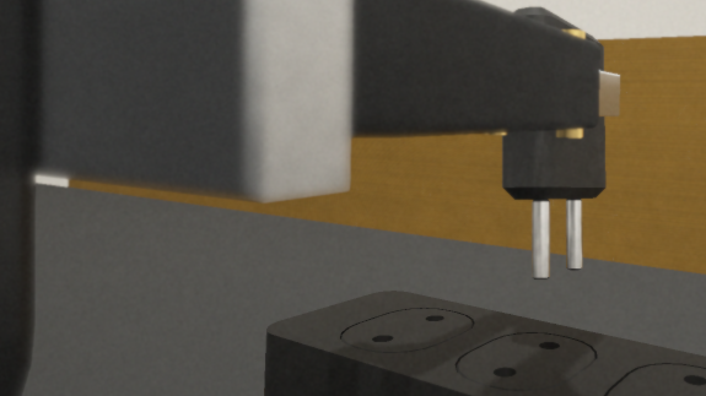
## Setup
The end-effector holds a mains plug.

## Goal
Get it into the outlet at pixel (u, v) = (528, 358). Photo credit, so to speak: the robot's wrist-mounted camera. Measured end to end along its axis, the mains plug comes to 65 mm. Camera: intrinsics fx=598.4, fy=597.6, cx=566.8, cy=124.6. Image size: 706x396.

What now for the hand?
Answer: Swing the mains plug's tail end 2° right and 6° closer to the camera, pivoting on its lower end. Twist it 3° clockwise, as seen from its tail end. Move the mains plug 6.6 mm left and 13.4 mm closer to the camera. Then push it straight in.
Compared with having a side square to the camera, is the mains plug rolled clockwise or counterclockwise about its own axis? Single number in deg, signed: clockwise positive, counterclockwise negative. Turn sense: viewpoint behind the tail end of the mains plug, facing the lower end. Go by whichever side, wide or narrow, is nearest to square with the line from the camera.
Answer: 27
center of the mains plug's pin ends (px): (558, 273)
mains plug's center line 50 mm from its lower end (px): (557, 80)
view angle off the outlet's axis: 69°
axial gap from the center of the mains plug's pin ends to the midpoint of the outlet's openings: 16.3 mm
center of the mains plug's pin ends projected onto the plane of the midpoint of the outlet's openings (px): (556, 338)
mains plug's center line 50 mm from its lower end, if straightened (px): (565, 77)
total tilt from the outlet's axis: 7°
